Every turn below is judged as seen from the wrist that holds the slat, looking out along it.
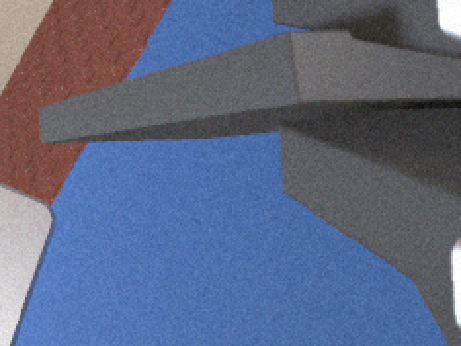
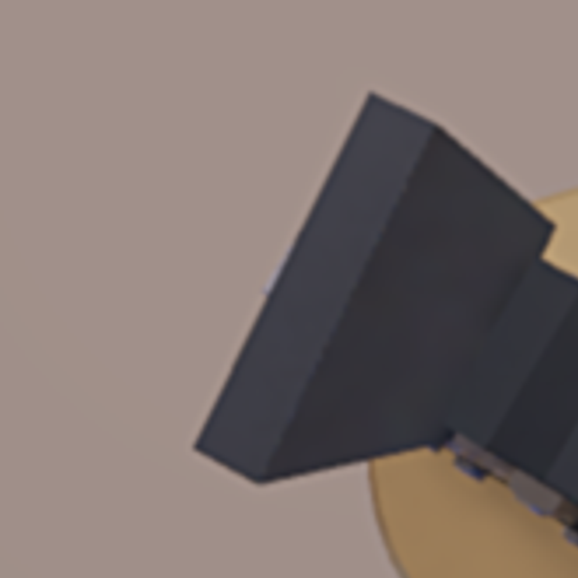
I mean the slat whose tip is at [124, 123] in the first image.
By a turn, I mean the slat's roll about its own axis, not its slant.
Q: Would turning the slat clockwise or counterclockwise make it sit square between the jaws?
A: counterclockwise
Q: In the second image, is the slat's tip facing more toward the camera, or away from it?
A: toward
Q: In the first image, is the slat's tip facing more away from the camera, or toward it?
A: away
